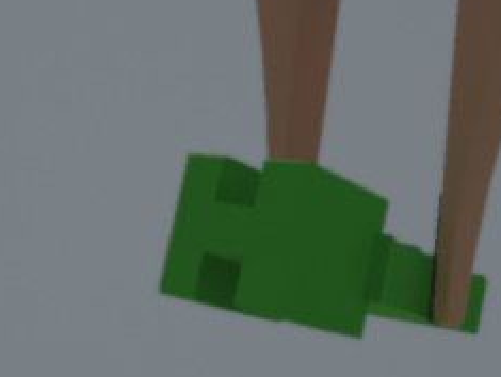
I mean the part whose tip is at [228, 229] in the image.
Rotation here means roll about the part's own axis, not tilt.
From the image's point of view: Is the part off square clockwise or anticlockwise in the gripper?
clockwise
